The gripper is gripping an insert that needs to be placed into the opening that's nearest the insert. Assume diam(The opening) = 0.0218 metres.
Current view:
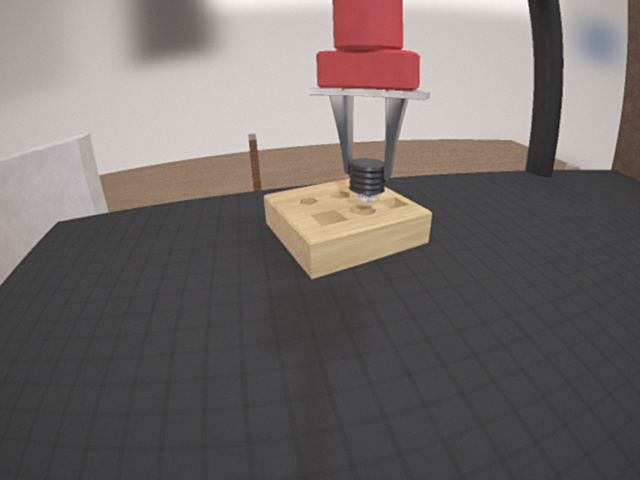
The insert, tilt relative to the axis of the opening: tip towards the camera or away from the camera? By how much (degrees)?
0°

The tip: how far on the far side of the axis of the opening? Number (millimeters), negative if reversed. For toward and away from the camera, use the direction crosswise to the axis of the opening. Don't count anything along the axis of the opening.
-1

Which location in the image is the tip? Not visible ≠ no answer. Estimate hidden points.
x=366, y=197

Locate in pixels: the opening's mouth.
x=362, y=209

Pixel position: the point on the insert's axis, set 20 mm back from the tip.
x=367, y=175

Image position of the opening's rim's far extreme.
x=362, y=204

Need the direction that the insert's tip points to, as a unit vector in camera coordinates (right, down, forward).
[-0.01, 0.87, 0.49]

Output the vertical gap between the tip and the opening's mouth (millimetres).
12

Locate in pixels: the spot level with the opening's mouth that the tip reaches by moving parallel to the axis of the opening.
x=365, y=210
